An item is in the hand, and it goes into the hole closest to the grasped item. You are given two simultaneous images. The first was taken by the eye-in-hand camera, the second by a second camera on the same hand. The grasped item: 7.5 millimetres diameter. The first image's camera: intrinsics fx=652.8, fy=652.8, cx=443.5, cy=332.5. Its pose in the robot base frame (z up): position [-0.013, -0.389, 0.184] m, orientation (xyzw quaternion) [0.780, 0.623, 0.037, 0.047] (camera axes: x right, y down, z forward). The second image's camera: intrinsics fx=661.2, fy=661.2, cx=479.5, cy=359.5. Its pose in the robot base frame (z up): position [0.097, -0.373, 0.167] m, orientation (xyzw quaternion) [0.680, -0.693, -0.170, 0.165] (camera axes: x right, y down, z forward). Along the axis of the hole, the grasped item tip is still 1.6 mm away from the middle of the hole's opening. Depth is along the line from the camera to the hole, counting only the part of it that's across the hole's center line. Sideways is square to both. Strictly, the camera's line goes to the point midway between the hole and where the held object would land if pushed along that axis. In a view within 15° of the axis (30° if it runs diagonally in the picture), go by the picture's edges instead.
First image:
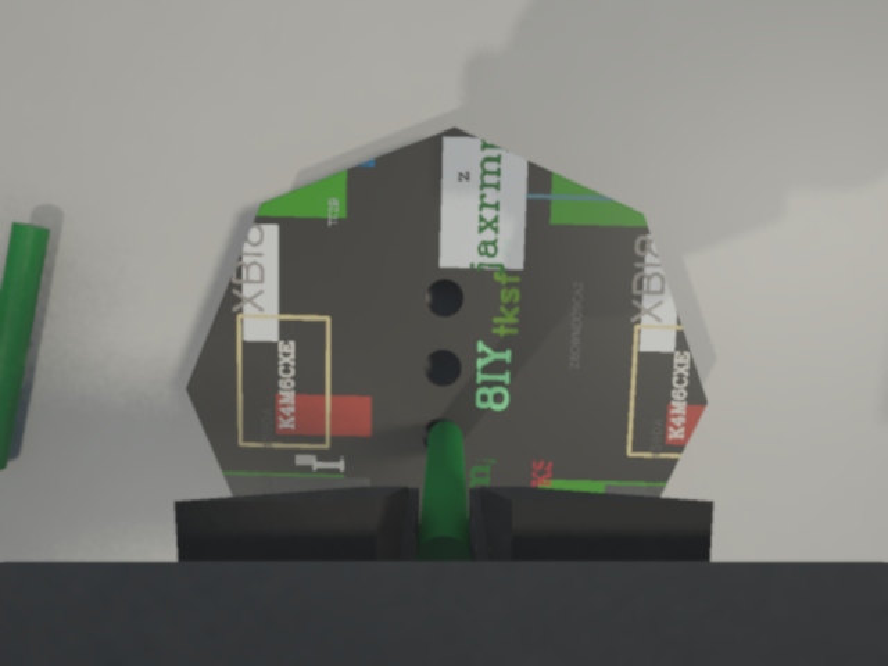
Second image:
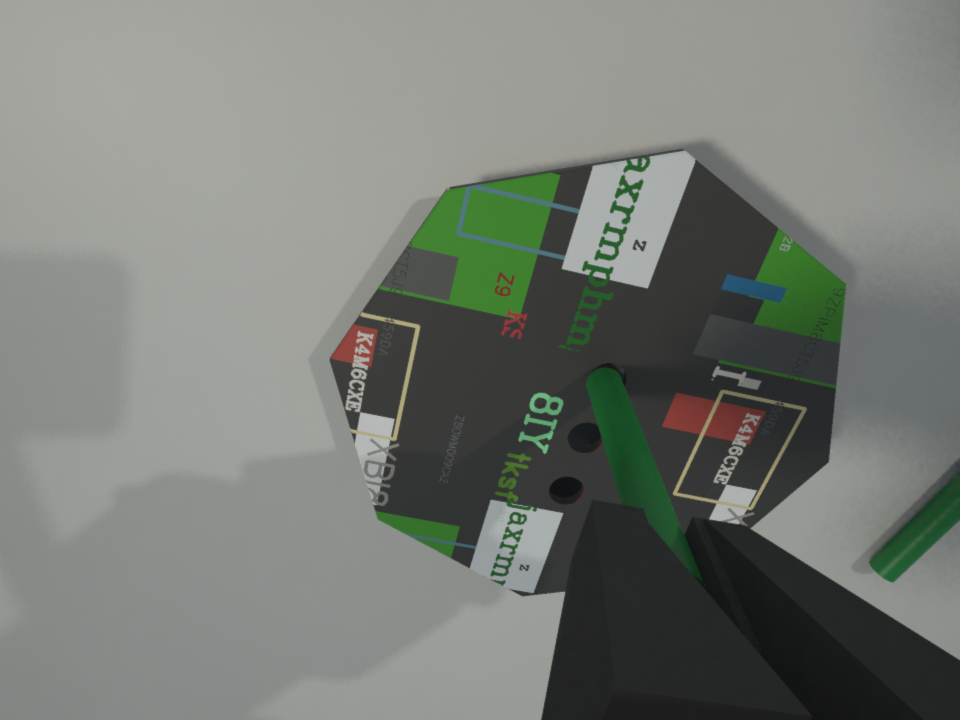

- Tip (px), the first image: [445, 437]
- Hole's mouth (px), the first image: [440, 436]
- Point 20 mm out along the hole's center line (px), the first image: [440, 464]
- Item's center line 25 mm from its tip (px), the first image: [445, 476]
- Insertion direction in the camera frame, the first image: [0.00, -0.12, 0.99]
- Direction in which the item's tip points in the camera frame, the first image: [0.01, -0.12, 0.99]
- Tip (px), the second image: [603, 383]
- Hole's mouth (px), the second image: [607, 380]
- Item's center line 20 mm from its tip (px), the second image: [622, 435]
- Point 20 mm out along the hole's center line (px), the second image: [625, 431]
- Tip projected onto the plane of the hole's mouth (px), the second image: [602, 379]
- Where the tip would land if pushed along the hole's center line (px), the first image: [445, 435]
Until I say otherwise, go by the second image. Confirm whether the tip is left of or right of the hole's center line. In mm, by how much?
0.9 mm left
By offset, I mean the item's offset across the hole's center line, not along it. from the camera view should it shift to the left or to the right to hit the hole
to the right
